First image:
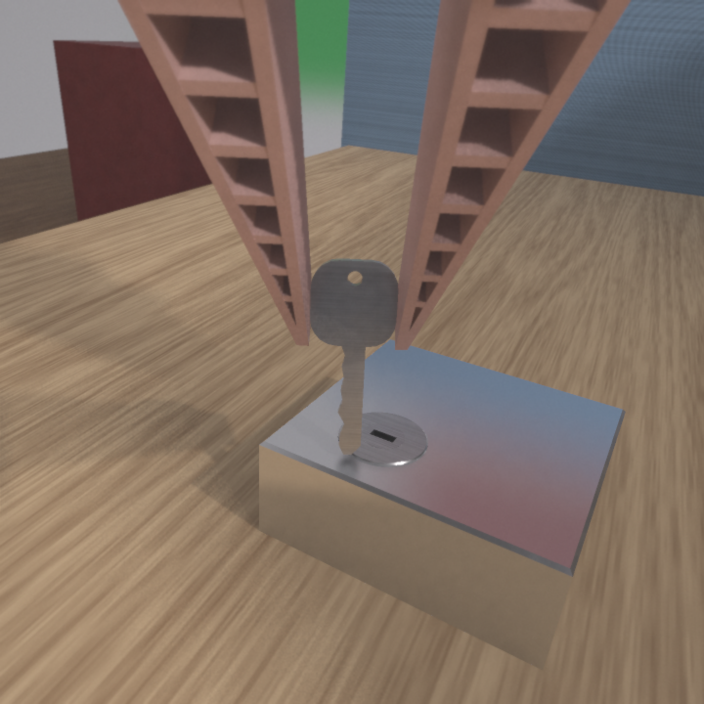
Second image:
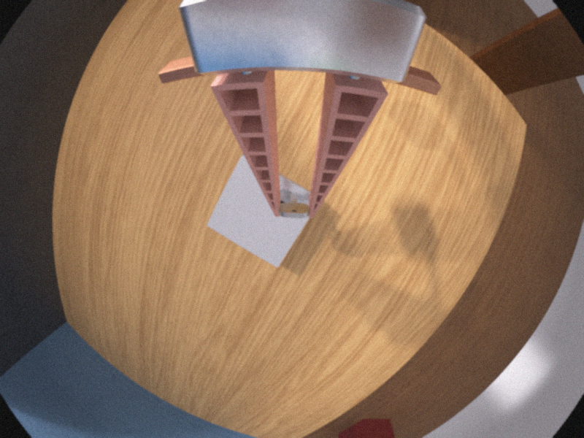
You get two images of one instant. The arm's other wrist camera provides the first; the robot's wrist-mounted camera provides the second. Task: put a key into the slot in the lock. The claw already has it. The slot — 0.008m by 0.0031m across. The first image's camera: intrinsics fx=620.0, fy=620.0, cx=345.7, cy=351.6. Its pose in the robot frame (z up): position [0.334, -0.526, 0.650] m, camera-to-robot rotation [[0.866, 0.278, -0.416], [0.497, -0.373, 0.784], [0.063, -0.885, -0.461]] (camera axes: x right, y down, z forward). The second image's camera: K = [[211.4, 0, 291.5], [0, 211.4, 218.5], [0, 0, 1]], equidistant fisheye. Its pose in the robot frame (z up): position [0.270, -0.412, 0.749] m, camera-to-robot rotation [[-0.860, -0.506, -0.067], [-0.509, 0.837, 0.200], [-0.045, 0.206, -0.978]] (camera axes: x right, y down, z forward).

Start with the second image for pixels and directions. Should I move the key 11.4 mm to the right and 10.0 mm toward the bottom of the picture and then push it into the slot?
No. That move goes the wrong way. Swing the key's rear end 11 deg toward the top of the picture, pivoting on its tip. Roll it 28 deg clockwise, as seen from its rear end. Move the key 11.4 mm to the left and 10.0 mm toward the bottom of the picture. Then push it straight in.
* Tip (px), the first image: (347, 452)
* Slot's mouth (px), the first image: (383, 436)
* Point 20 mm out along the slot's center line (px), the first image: (389, 380)
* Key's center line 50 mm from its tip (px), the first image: (354, 285)
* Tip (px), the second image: (295, 193)
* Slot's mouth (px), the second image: (283, 203)
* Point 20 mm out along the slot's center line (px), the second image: (281, 206)
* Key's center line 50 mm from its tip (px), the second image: (294, 212)
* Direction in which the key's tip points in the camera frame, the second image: [0.03, -0.40, 0.92]
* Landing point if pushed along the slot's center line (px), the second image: (295, 193)
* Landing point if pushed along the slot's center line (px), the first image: (347, 453)
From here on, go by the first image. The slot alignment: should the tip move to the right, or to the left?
Right
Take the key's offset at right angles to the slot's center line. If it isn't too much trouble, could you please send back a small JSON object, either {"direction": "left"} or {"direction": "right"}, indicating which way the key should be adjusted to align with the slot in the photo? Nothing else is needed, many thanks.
{"direction": "right"}
